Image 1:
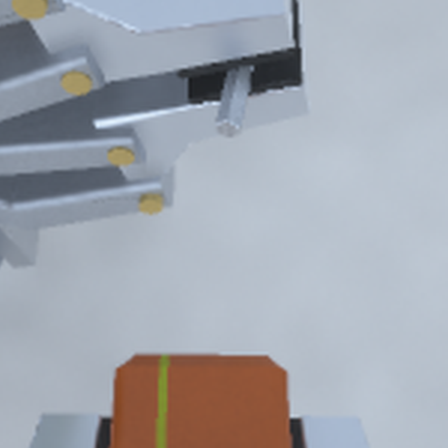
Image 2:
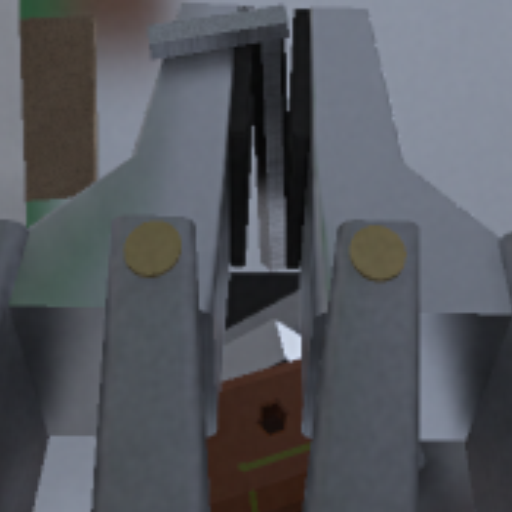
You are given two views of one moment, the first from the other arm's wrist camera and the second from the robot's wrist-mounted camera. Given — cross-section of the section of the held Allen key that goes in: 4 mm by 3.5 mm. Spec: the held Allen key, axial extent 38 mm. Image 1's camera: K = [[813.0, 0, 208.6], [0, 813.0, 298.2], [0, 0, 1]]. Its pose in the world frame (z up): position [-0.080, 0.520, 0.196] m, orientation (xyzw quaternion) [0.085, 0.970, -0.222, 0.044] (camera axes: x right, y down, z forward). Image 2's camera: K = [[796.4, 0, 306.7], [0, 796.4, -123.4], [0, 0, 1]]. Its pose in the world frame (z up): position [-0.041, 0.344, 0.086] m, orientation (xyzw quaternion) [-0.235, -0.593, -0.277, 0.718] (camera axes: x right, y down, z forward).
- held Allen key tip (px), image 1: (227, 129)
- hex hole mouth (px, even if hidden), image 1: (211, 389)
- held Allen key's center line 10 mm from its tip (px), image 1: (238, 78)
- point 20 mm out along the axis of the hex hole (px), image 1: (212, 248)
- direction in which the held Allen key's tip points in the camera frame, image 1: [-0.18, 0.86, -0.47]
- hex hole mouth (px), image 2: (272, 417)
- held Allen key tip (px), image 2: (275, 259)
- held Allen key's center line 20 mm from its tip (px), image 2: (271, 138)
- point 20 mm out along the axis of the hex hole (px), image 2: (276, 353)
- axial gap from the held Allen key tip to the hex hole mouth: 40.1 mm
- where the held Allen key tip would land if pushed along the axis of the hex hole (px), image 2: (268, 402)
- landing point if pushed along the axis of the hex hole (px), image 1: (228, 390)
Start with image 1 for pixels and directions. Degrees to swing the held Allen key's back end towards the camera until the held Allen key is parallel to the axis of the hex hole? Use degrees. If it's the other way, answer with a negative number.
1
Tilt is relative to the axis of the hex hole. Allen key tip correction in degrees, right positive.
10
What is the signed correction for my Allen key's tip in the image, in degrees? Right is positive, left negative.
10°
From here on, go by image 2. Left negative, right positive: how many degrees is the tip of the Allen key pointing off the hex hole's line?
4°
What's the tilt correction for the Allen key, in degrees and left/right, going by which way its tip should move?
4° left
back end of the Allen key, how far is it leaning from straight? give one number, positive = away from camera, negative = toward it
+10°
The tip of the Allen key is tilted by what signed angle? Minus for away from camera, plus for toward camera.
+10°
